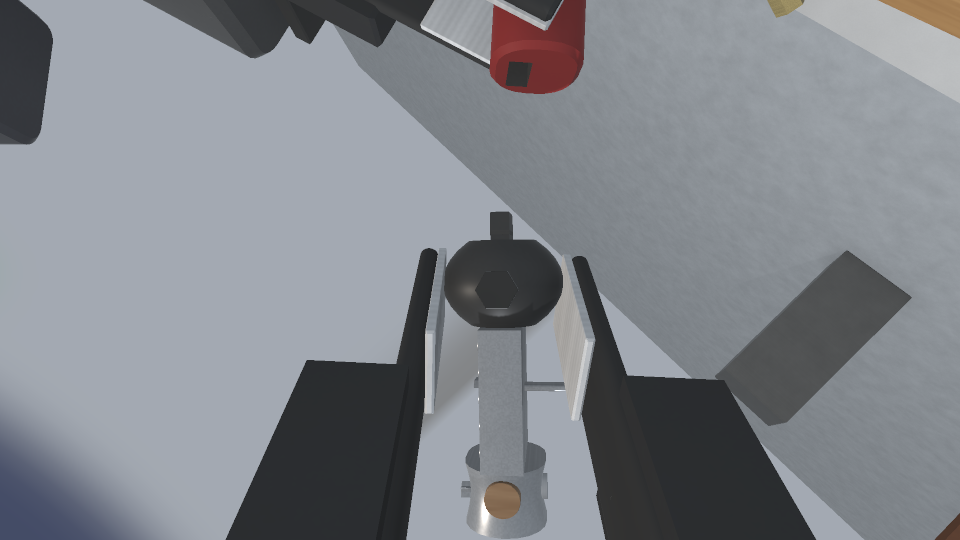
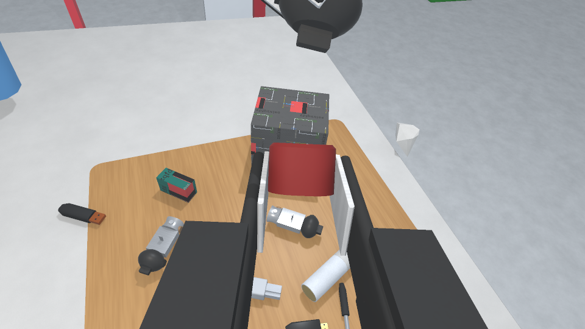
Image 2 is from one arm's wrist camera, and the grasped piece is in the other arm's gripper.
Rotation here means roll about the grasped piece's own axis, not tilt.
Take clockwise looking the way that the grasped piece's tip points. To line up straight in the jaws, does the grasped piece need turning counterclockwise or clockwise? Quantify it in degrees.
Clockwise, 8 degrees

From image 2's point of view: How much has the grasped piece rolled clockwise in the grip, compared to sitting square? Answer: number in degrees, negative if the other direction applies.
+8

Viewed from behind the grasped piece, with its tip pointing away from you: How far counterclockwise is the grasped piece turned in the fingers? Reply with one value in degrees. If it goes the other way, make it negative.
+8
